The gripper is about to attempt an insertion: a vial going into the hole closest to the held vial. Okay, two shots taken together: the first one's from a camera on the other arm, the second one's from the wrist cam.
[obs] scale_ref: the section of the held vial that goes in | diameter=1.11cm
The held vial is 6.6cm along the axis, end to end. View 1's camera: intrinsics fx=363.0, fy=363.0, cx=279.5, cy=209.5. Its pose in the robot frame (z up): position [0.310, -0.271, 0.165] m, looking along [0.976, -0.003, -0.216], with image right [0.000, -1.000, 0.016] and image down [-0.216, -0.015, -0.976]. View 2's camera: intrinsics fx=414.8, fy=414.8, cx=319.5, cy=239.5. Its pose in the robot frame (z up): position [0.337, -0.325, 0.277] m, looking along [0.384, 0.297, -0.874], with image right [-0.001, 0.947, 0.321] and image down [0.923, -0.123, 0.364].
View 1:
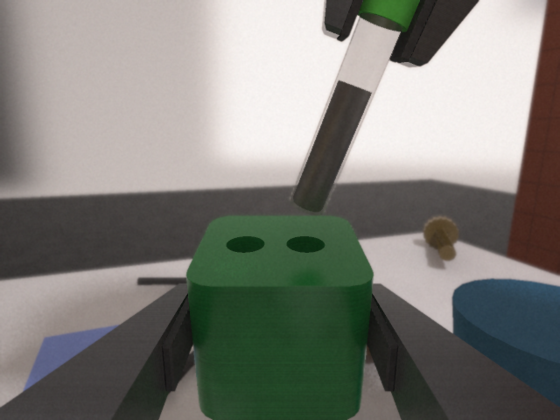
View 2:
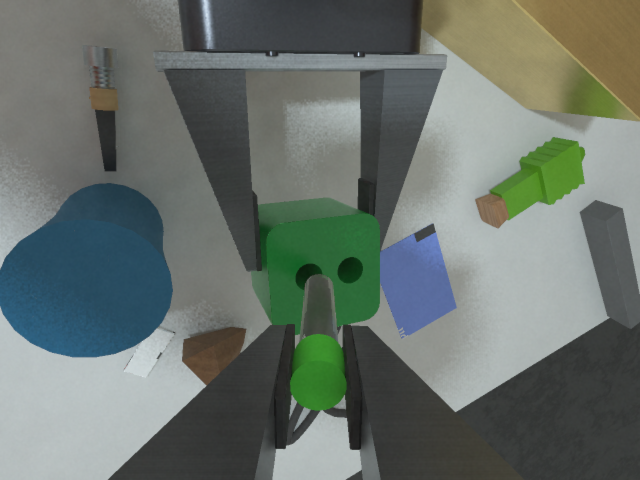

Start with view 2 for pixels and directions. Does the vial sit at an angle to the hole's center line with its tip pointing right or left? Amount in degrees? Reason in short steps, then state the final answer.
Tip at [319, 286]
50 mm back along its center line: [318, 352]
If it were straight, that would be at [378, 348]
The difference has a component of 56.7 px left
At about 3.4 px/mm, that's 56.7 / 3.4 = 16.7 mm
Its back end leans asin(16.7 / 50) = 20° that way, so its tip points right
=> 20° right
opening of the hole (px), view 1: [305, 244]
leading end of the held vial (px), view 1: [305, 207]
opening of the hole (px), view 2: [309, 277]
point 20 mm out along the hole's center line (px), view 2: [325, 294]
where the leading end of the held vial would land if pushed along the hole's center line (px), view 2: [309, 276]
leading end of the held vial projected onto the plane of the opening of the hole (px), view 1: [305, 244]

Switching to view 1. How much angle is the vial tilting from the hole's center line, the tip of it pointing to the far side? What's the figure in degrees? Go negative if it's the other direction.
0
